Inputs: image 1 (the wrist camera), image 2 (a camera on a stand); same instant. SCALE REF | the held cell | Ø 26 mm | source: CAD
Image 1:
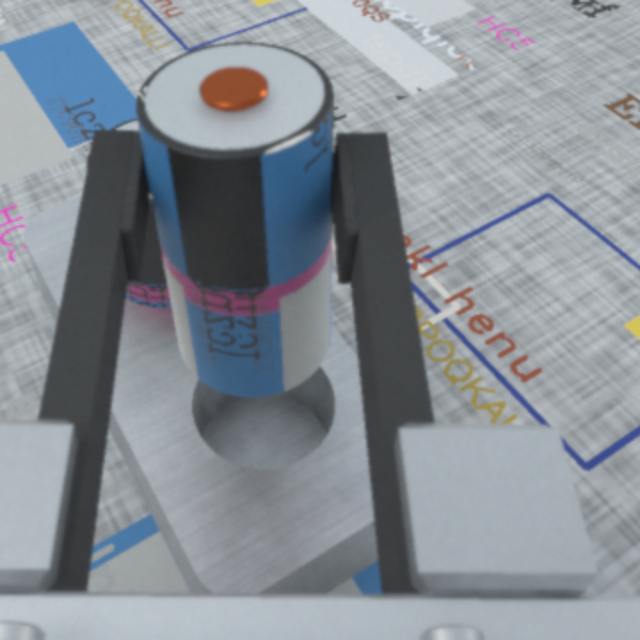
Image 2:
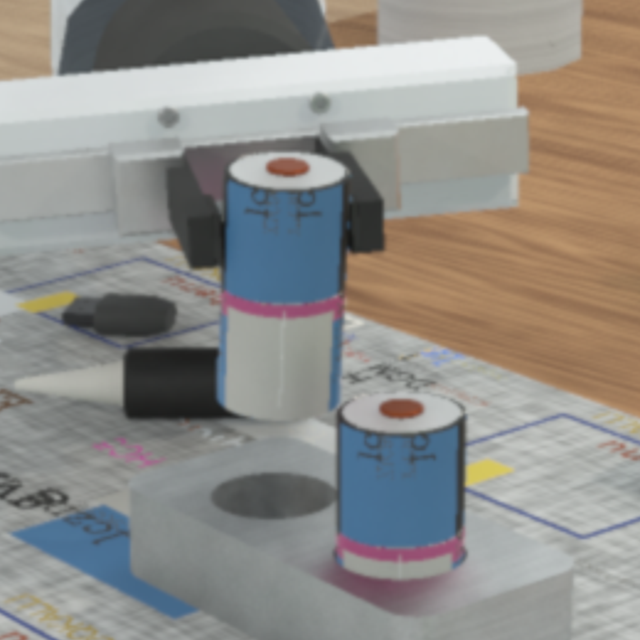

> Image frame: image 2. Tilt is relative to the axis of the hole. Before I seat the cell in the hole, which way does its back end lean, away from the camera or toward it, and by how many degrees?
Toward the camera, by 2 degrees.

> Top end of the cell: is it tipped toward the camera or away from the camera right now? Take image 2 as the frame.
toward

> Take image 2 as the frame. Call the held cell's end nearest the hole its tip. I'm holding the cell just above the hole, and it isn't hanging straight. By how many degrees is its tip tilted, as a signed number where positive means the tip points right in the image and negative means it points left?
-2°

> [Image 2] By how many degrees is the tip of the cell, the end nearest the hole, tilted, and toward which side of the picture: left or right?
2° to the left

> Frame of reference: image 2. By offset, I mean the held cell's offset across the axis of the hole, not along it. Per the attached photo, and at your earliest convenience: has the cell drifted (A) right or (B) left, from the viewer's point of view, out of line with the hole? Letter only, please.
A

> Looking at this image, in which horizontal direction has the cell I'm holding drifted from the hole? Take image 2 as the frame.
To the right.
